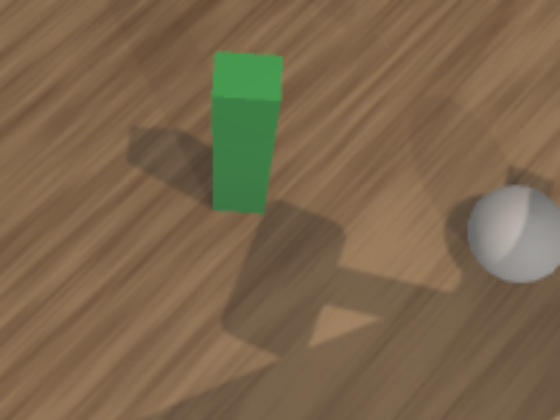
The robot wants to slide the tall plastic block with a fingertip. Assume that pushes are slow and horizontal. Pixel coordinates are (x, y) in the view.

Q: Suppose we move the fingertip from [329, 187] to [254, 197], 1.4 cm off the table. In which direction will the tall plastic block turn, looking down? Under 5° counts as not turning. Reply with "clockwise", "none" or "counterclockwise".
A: clockwise
